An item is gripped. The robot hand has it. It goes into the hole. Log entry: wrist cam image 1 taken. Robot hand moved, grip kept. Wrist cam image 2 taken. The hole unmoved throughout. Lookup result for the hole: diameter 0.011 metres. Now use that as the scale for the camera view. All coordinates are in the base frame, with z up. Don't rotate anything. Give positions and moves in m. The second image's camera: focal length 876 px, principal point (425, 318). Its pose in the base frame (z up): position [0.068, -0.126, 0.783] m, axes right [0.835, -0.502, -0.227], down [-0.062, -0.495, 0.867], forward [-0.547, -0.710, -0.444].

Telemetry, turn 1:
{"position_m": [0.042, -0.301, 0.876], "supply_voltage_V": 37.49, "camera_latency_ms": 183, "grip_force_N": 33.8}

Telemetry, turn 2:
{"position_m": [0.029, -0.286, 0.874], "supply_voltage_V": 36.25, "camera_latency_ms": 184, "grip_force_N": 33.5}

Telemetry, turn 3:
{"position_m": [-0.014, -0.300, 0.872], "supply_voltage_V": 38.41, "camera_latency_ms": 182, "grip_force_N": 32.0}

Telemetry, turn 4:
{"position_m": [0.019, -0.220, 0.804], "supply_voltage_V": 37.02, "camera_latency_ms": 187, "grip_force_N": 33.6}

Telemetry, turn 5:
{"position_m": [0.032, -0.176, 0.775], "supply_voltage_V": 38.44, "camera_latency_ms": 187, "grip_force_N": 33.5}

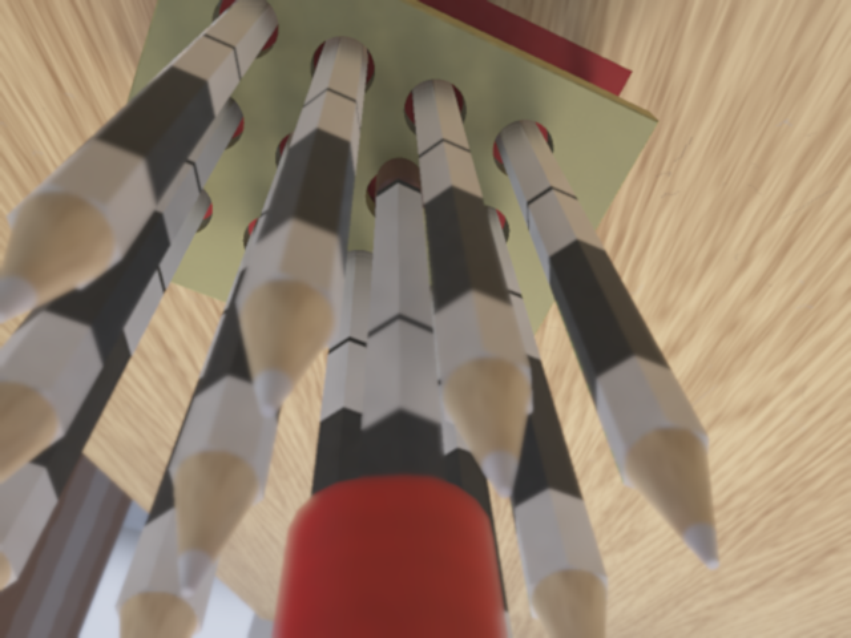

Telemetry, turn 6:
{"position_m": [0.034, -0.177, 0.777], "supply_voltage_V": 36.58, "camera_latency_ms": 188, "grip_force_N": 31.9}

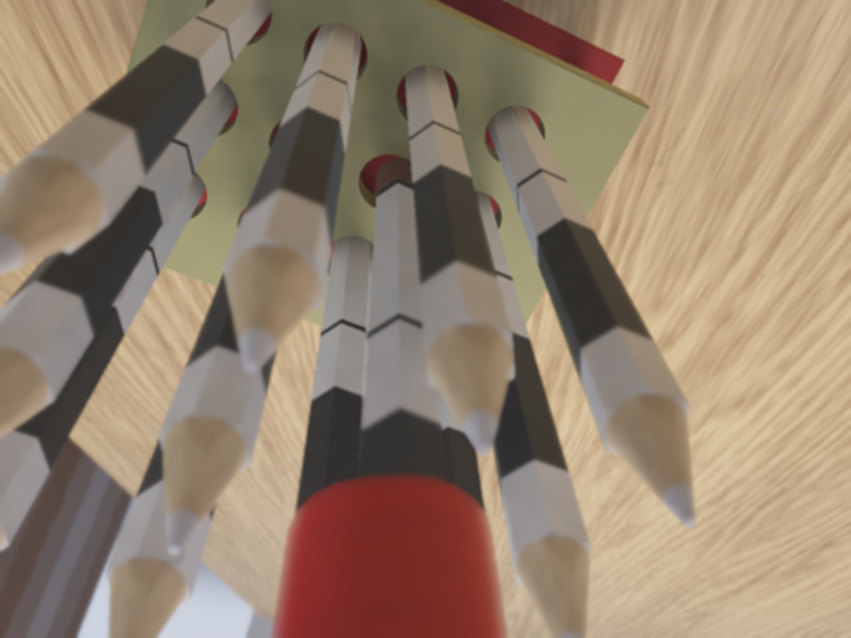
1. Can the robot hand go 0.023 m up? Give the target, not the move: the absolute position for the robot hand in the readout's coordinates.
[0.034, -0.177, 0.800]
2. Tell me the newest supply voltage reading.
36.58 V
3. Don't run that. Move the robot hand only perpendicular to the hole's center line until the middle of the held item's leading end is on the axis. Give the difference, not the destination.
[-0.002, 0.000, 0.001]
